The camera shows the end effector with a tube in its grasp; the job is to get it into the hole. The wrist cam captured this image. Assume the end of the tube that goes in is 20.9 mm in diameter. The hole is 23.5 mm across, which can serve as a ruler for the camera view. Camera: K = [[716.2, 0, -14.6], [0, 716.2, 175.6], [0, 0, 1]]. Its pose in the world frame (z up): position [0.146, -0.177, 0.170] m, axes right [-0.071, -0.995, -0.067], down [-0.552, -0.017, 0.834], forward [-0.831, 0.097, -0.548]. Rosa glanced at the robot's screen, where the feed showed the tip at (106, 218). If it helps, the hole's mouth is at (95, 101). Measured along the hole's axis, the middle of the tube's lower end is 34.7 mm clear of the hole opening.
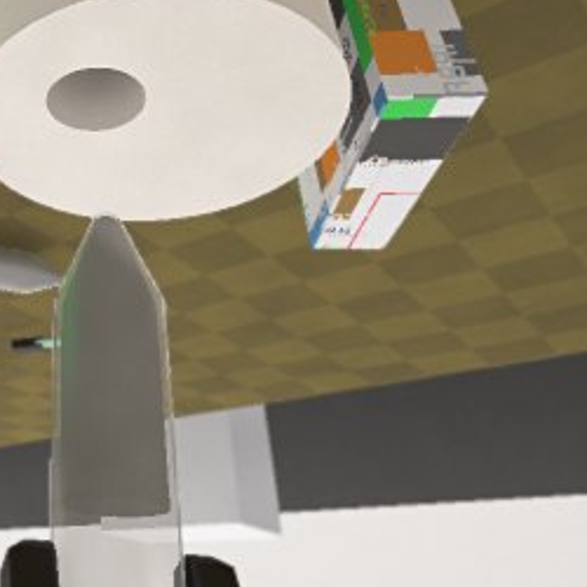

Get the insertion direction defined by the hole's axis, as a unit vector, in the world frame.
[0.00, 0.00, -1.00]
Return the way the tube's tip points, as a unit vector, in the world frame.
[0.00, 0.00, -1.00]
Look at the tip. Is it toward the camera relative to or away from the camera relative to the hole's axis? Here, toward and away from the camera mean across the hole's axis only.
toward
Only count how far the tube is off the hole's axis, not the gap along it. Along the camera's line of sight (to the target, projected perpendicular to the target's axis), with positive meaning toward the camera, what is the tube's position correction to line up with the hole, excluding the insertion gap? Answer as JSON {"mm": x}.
{"mm": -4.4}
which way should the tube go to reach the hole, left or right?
left
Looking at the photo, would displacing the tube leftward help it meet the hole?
Yes
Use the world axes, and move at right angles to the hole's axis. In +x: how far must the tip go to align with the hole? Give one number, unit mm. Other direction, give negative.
-4.5
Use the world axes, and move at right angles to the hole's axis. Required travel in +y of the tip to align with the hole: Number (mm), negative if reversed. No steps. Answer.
1.3
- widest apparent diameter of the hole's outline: 100 px
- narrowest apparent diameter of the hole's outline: 63 px
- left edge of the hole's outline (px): (46, 103)
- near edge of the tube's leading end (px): (106, 211)
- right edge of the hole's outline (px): (146, 99)
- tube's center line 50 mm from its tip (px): (113, 477)
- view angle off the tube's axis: 60 degrees
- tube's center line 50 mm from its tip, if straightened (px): (113, 477)
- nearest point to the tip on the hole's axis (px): (98, 228)
